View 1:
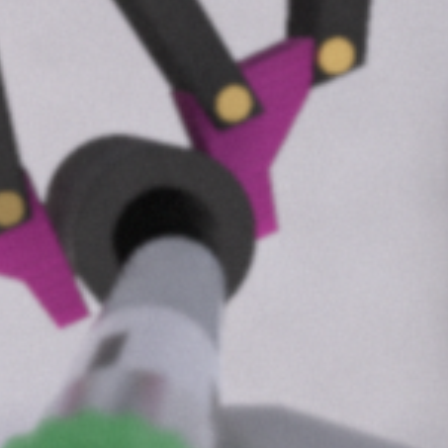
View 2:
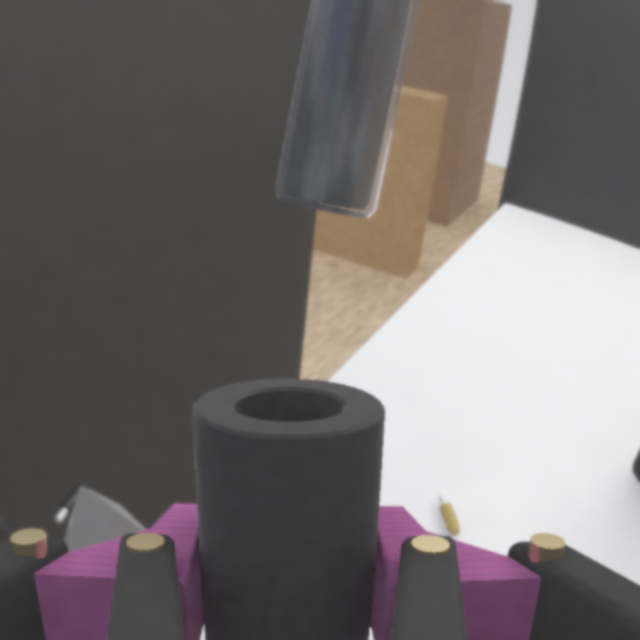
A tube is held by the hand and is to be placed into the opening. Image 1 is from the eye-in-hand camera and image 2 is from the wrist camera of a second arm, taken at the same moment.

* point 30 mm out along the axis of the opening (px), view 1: [207, 265]
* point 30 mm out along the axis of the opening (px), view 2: [289, 156]

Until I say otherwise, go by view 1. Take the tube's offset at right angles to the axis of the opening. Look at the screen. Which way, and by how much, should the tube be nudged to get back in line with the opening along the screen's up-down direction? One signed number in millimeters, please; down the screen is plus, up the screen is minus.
-3.6 mm

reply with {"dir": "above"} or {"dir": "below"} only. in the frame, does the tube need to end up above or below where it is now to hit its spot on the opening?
{"dir": "above"}
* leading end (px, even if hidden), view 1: [172, 290]
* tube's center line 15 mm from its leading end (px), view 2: [347, 86]
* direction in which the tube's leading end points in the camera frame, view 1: [0.19, -0.24, 0.95]

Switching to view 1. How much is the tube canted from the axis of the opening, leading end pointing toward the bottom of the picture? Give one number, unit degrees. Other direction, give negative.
-0.8
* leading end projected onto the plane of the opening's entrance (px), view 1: [143, 267]
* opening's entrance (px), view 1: [165, 239]
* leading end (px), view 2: [323, 207]
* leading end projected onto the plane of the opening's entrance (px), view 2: [320, 398]
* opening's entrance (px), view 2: [289, 402]
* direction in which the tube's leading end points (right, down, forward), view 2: [-0.18, 0.90, 0.40]
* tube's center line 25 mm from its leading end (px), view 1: [162, 325]

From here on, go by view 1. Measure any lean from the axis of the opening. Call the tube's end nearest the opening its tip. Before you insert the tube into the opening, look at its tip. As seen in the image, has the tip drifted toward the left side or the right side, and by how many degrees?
The right side, 11.2 degrees

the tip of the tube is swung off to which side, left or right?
right
